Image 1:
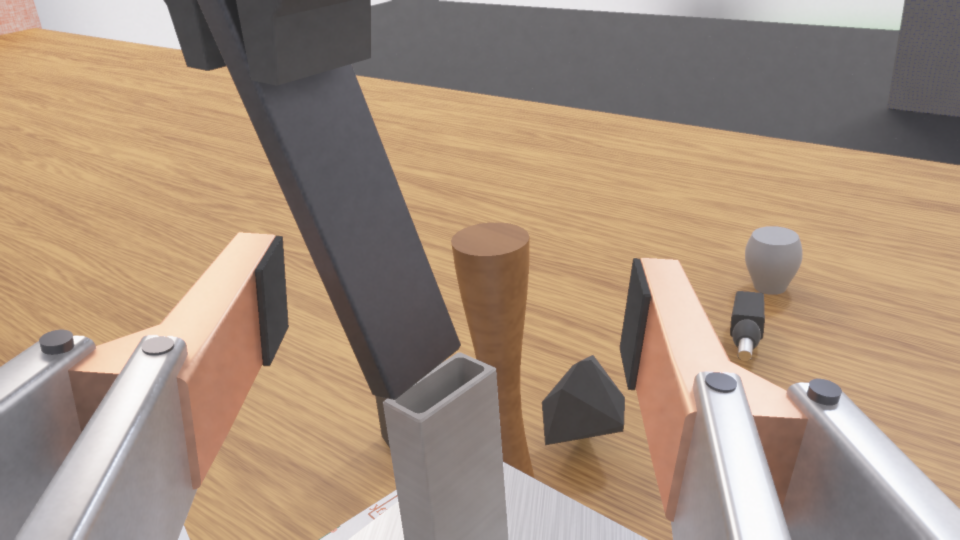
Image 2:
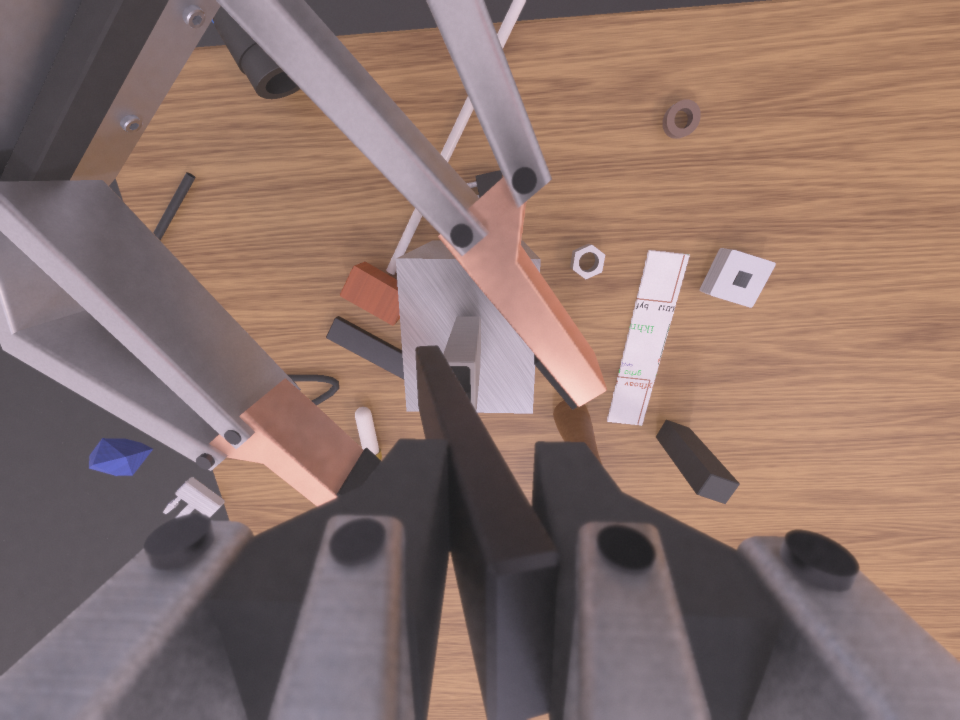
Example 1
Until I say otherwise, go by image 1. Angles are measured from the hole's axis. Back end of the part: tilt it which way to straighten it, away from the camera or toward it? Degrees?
Toward the camera, 8°

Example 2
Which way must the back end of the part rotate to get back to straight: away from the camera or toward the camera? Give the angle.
Toward the camera, 8°

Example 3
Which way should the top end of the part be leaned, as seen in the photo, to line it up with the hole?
Right

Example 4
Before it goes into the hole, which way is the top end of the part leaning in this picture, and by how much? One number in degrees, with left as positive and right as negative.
14°

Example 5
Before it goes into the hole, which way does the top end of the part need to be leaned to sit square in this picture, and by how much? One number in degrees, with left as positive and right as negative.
-14°

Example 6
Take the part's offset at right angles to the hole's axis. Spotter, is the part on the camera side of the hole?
Yes

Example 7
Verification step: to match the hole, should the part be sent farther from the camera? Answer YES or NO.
YES

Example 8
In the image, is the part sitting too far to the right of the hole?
No

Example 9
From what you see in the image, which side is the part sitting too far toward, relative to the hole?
The left

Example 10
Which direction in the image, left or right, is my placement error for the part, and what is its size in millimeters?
Left, 4 mm
